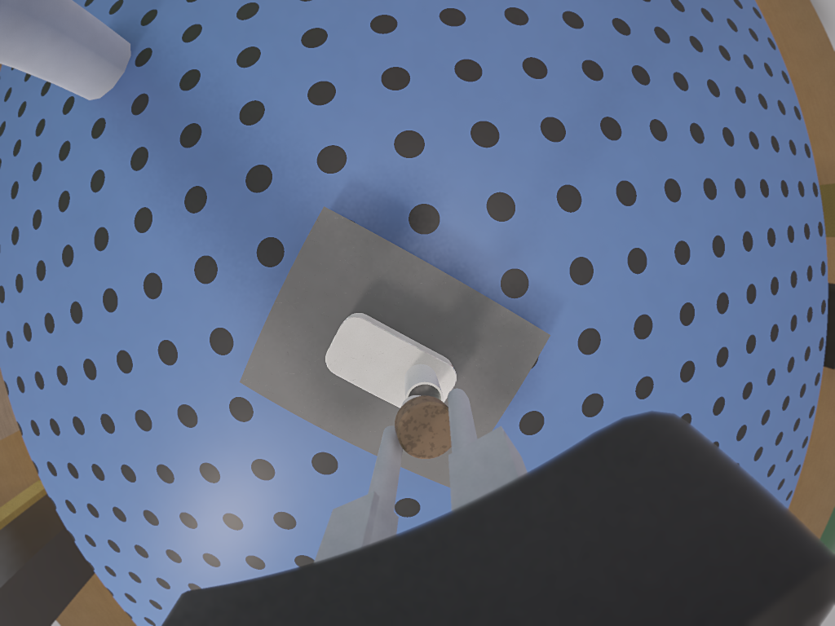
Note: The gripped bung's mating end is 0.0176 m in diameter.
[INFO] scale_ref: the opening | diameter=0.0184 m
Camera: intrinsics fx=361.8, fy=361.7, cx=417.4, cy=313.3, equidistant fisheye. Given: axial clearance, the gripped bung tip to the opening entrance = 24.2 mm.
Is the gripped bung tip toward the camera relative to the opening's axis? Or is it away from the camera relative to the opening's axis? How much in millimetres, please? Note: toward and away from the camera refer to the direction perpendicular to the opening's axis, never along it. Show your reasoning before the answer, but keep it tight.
Tip at [415, 409], opening at [424, 400]
Gap along the axis ≈ 24.2 mm
Pushed straight in, it lands at [413, 392]
Its miss has a component of 9.5 px toward the camera
Scale that way ≈ 1.71 px/mm
Offset = 9.5 / 1.71 = 5.6 mm
Answer: toward, 5.6 mm
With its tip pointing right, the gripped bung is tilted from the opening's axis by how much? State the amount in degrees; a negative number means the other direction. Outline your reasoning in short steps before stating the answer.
Tip at [415, 409]
30 mm back along its center line: [428, 430]
If it were straight, that would be at [418, 437]
The difference has a component of 10.1 px right
At about 2.51 px/mm, that's 10.1 / 2.51 = 4.0 mm
Its rear end leans asin(4.0 / 30) = 8° that way, so its tip points left
Answer: -8
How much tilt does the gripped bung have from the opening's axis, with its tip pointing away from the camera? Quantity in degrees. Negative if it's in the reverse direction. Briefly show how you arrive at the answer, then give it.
Tip at [415, 409]
30 mm back along its center line: [428, 430]
If it were straight, that would be at [418, 437]
The difference has a component of 5.0 px toward the camera
At about 2.2 px/mm, that's 5.0 / 2.2 = 2.3 mm
Its rear end leans asin(2.3 / 30) = 4° that way, so its tip points away from the camera
Answer: +4
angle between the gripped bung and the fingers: 16°
